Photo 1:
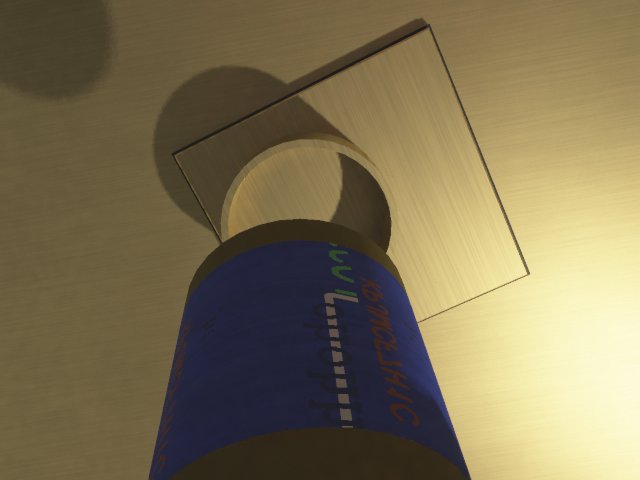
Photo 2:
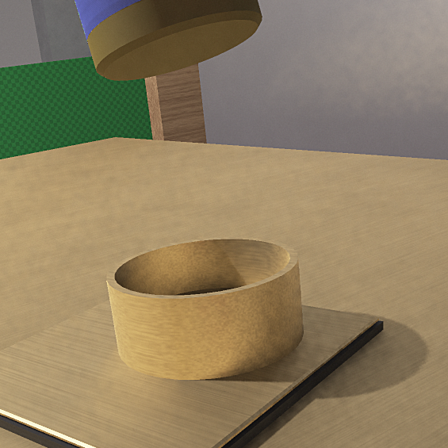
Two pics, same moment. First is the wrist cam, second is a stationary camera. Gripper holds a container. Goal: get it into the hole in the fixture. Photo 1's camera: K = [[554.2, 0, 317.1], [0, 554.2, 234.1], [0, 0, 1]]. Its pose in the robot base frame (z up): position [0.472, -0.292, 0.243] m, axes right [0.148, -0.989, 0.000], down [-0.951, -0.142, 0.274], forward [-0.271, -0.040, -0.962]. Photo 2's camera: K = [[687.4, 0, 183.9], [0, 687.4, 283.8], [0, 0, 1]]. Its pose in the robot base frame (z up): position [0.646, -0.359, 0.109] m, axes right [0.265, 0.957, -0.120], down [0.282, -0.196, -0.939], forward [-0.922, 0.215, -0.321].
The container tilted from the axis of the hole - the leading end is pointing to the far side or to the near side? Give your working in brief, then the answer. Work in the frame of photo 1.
If it were straight, the container would be seen about 24° from end-on
It's seen about 39° from end-on
Its rear end leans 39 - 24 = 15° to the far side, so its leading end points to the near side
Answer: near side

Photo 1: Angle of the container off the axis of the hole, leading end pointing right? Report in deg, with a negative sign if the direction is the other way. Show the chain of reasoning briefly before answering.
Leading end at (296, 309)
30 mm back along its center line: (302, 396)
If it were straight, that would be at (291, 366)
The difference has a component of 12.8 px right
At about 4.64 px/mm, that's 12.8 / 4.64 = 2.8 mm
Its rear end leans asin(2.8 / 30) = 5° that way, so its leading end points left
Answer: -5

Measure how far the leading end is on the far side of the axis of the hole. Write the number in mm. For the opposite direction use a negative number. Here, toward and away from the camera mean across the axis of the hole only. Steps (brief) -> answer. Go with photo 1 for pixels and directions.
Photo 1: leading end at (296, 309), hole at (309, 228)
Photo 2: leading end at (180, 52), hole at (201, 264)
Let g be the gap along the axis, d the offset away from photo 1's camera, and s the offset to the right in photo 1
s ≈ -2.3 mm
In photo 1 it looks 21.4 mm out along the axis: 0.26 g + 0.96 d + 0.02 s = 21.4
In photo 2 it looks 70.8 mm out along the axis: 0.96 g + 0.28 d - 0.1 s = 70.8
Solving: g = 72.7 mm, d = 2.6 mm
Answer: 2.6

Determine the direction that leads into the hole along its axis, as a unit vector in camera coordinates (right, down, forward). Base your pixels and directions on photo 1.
[0.00, -0.27, 0.96]

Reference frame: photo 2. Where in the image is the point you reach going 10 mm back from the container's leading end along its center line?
(172, 22)

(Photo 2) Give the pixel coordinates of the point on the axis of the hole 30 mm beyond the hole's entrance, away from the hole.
(191, 182)

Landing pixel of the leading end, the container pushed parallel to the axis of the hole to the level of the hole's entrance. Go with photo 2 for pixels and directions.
(205, 261)

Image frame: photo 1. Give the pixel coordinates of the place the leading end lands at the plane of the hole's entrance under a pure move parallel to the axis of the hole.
(303, 233)

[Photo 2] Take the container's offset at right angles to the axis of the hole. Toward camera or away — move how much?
2.9 mm toward the camera.

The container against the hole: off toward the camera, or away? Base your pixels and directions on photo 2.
away
